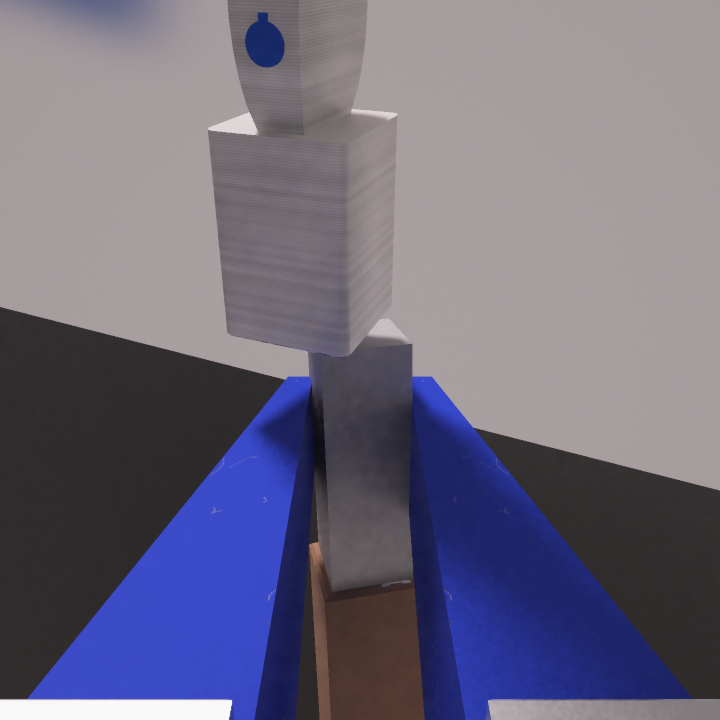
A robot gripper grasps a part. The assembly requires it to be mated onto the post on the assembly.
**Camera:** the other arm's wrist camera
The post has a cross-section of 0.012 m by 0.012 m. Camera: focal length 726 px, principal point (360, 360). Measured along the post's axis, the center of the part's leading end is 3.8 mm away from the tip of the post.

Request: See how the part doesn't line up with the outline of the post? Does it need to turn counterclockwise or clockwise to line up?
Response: counterclockwise
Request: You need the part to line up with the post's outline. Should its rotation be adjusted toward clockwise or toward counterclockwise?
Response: It should be adjusted toward counterclockwise.
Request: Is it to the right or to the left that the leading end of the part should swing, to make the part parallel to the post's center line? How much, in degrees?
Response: 1° right
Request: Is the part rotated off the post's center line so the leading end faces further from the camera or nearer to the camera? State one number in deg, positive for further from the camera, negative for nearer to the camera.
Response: 10
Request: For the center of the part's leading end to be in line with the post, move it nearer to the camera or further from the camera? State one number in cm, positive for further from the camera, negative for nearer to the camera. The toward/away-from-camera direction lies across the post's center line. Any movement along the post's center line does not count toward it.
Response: 0.48
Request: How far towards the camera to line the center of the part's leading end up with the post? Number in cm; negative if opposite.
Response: -0.48
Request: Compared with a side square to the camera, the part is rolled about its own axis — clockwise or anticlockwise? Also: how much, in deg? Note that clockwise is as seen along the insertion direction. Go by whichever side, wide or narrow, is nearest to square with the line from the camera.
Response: 26° clockwise
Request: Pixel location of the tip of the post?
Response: (357, 334)
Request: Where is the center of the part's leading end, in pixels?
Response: (312, 319)
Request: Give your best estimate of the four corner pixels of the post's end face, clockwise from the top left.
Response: (306, 325), (388, 318), (412, 343), (320, 352)
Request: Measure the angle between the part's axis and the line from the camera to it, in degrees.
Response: 63
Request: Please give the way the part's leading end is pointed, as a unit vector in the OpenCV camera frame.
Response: [-0.01, 0.87, 0.50]
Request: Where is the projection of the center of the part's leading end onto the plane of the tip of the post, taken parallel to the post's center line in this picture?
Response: (314, 347)
